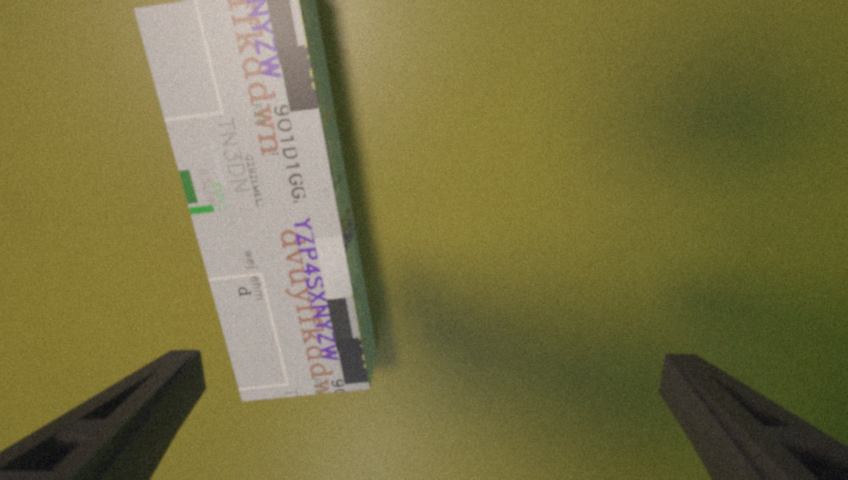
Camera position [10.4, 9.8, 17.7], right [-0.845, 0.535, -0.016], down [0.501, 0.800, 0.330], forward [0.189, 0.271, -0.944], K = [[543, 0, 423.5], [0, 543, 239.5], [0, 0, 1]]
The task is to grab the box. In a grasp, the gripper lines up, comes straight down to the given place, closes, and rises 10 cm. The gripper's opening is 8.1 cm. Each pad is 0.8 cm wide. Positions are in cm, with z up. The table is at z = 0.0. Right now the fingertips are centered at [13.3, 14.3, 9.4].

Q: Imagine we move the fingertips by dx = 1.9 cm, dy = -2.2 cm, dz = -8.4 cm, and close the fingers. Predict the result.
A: A finger hits the box on the way in.

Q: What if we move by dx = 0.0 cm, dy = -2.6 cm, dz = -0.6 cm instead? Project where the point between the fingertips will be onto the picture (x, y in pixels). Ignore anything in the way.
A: [352, 244]

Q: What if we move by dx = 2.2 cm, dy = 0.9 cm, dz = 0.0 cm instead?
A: [357, 459]
